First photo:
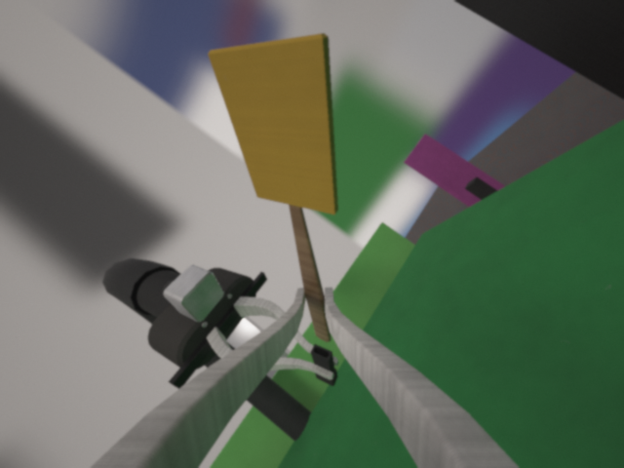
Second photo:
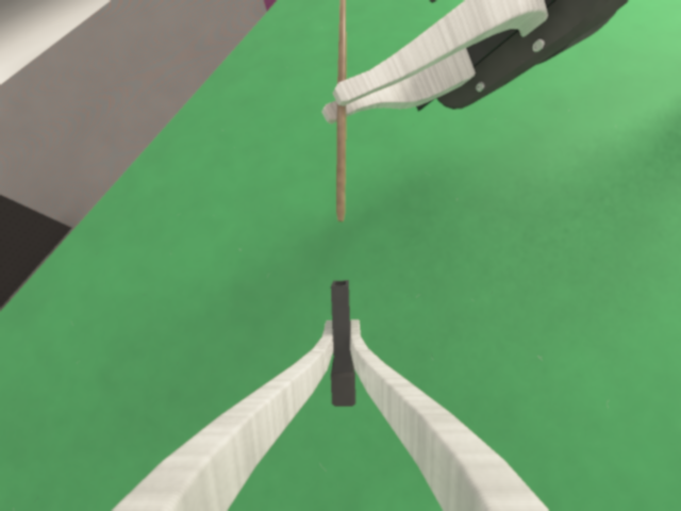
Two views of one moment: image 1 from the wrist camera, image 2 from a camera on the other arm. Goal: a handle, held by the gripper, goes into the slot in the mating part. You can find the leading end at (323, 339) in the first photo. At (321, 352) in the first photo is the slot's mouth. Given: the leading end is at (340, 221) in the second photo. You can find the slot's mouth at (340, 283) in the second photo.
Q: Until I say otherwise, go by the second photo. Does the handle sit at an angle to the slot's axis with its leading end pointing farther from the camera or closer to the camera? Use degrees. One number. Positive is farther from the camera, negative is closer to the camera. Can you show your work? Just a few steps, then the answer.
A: Leading end at (340, 221)
50 mm back along its center line: (341, 101)
If it were straight, that would be at (336, 100)
The difference has a component of 1.2 px farther from the camera
At about 1.36 px/mm, that's 1.2 / 1.36 = 0.9 mm
Its tail end leans asin(0.9 / 50) = 1° that way, so its leading end points closer to the camera
Final answer: -1

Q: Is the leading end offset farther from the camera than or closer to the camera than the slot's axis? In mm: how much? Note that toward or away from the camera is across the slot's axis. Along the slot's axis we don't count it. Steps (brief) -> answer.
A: The second photo: leading end at (340, 221), slot at (340, 283)
The first photo: leading end at (323, 339), slot at (321, 352)
Let g be the gap along the axis, d the offset away from the second photo's camera, and s the offset to the right in the second photo
s ≈ 1.1 mm
In the second photo it looks 27.0 mm out along the axis: 0.98 g + 0.17 d = 27.0
In the first photo it looks 3.5 mm across the axis (right is positive): 0.81 d - 0.58 s = 3.5
Solving: g = 26.7 mm, d = 5.1 mm
Final answer: Farther, 5.1 mm

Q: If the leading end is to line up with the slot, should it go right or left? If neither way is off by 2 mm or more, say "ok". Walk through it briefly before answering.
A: Leading end at (340, 221), slot at (340, 283)
Gap along the axis ≈ 26.5 mm
Pushed straight in, it lands at (342, 281)
Its miss has a component of 2.5 px right
Scale that way ≈ 2.28 px/mm
Offset = 2.5 / 2.28 = 1.1 mm
Final answer: ok

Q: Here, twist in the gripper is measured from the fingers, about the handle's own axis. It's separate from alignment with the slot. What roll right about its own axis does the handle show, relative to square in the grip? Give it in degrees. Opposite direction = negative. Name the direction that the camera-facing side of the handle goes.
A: -28

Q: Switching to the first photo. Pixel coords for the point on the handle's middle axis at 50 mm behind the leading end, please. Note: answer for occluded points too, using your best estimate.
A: (314, 296)

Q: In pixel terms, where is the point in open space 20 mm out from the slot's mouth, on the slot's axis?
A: (318, 339)

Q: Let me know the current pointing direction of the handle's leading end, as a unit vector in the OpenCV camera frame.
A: [0.12, 0.72, 0.69]

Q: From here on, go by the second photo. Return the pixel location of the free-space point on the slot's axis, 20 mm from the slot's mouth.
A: (338, 236)

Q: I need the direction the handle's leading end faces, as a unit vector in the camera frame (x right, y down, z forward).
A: [-0.01, 1.00, 0.08]

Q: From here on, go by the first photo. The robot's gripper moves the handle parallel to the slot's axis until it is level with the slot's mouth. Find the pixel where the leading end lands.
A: (327, 356)

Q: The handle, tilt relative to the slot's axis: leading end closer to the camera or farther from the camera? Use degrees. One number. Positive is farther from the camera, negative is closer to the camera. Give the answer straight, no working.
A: +3

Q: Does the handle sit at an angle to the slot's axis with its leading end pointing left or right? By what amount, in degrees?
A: Right, 1°

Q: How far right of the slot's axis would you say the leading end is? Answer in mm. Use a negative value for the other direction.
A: +3.6
